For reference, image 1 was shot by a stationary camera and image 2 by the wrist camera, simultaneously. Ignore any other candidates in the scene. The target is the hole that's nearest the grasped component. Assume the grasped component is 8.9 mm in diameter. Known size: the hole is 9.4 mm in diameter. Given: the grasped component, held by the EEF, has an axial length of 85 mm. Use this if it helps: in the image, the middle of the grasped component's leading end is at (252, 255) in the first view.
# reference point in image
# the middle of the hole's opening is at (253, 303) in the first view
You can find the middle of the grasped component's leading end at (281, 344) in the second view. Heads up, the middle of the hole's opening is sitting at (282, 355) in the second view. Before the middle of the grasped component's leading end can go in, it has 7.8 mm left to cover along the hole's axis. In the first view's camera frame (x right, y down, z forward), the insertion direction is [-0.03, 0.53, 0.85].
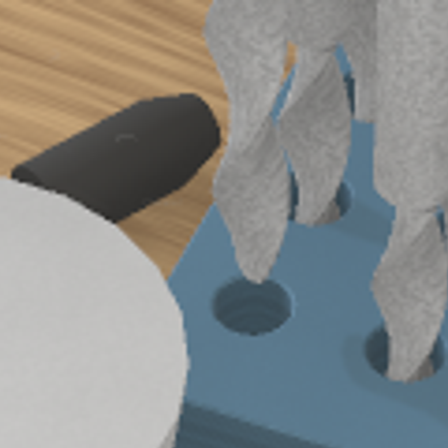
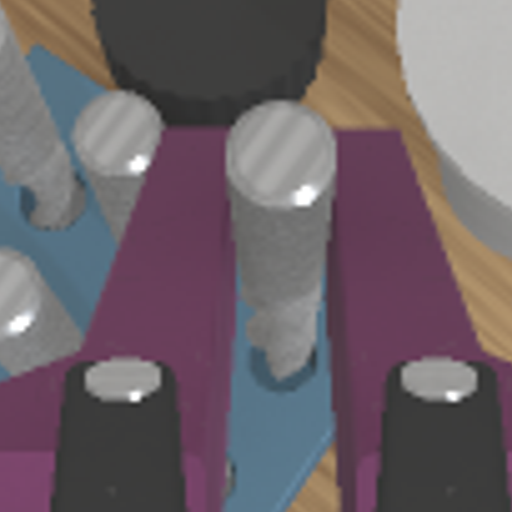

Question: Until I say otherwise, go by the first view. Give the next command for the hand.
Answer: It's lined up and straight, so slide it straight in.
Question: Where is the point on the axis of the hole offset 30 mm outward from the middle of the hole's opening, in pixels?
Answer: (247, 107)
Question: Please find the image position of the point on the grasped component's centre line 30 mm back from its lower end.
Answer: (246, 50)
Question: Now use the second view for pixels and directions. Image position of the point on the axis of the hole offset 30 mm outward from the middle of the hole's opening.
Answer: (281, 311)
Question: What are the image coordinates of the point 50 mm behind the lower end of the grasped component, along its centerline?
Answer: (281, 255)
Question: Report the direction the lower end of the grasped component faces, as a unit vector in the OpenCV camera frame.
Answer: [0.00, 0.31, 0.95]
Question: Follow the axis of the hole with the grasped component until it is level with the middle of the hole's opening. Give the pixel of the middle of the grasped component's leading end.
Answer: (281, 355)
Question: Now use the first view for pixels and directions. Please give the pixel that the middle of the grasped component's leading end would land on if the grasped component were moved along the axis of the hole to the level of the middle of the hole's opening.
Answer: (254, 303)
